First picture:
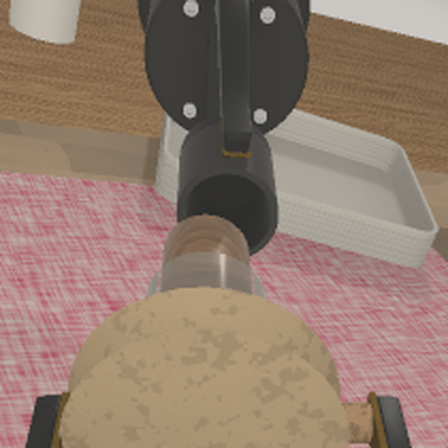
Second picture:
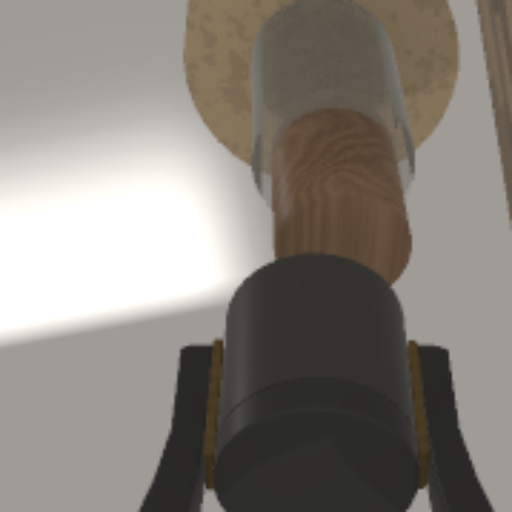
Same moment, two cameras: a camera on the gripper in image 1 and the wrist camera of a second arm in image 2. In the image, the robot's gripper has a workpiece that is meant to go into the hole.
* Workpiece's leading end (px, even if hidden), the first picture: [206, 252]
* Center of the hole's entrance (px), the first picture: [228, 215]
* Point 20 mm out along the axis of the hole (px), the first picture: [229, 256]
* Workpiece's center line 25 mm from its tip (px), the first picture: [206, 306]
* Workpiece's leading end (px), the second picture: [343, 252]
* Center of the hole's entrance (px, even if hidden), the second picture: [315, 326]
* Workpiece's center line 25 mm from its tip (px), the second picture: [334, 165]
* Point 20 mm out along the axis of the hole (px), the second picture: [315, 247]
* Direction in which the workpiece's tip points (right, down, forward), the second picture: [0.11, 0.69, -0.71]
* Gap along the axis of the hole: 11.4 mm
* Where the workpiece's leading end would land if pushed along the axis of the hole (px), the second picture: [345, 298]
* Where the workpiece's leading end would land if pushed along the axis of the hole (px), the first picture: [206, 229]

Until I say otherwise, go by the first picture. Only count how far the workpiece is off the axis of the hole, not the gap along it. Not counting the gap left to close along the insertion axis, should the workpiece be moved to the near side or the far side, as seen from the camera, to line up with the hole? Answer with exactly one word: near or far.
near

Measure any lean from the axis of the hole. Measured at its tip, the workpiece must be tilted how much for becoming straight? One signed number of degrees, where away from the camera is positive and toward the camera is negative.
-2°

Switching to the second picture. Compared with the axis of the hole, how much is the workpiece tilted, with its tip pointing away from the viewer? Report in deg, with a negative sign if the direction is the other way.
0

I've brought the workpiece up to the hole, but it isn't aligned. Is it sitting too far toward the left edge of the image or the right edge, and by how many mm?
The right edge, 4.4 mm

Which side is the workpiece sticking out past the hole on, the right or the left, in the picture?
right
